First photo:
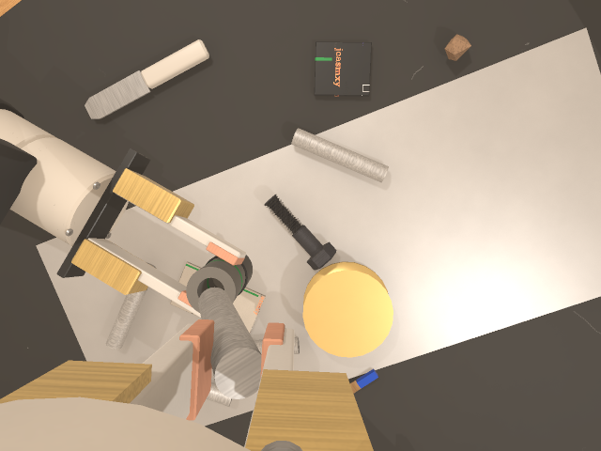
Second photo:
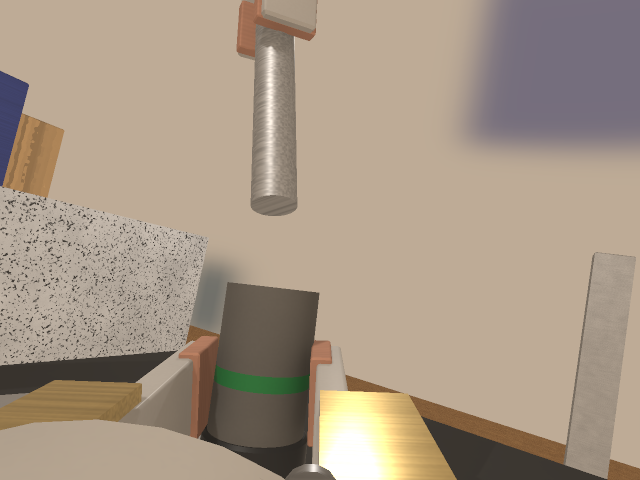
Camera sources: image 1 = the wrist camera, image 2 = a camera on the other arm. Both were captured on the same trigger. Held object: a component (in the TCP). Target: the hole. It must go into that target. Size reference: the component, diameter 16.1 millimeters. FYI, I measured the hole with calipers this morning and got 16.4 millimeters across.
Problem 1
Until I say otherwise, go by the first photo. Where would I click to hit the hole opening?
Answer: (210, 291)
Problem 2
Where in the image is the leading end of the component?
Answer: (214, 302)
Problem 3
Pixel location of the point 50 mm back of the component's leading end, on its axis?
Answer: (225, 332)
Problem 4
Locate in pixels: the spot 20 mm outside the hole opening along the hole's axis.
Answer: (202, 299)
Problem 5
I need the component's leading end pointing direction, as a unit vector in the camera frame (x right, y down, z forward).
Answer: [-0.30, -0.06, 0.95]
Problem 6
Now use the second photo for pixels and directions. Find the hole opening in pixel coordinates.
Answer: (273, 287)
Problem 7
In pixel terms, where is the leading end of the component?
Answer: (274, 206)
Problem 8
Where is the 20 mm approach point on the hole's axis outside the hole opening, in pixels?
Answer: (281, 226)
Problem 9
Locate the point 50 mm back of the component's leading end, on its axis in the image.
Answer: (274, 91)
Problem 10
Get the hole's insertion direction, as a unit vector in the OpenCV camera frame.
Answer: [-0.11, 0.99, -0.12]
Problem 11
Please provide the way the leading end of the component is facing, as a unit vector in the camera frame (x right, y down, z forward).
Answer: [0.04, 0.93, -0.37]
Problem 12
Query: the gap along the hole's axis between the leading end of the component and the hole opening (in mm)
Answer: 27.6 mm
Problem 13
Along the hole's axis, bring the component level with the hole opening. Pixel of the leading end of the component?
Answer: (263, 286)
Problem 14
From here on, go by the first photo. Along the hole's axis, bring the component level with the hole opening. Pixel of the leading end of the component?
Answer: (223, 290)
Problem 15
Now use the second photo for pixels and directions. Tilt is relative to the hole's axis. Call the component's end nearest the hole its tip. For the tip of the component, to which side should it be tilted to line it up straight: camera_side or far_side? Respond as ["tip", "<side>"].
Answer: ["tip", "far_side"]
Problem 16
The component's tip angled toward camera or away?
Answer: toward
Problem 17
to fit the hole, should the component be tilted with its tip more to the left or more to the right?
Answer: left
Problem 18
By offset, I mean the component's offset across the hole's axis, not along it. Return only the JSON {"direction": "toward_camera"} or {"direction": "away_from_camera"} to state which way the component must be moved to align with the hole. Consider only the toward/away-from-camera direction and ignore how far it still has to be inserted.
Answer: {"direction": "toward_camera"}
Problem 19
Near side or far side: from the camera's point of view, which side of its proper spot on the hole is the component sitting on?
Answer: Far side
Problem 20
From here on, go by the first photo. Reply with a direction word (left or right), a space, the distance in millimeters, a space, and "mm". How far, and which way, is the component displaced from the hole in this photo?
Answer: right 7.7 mm
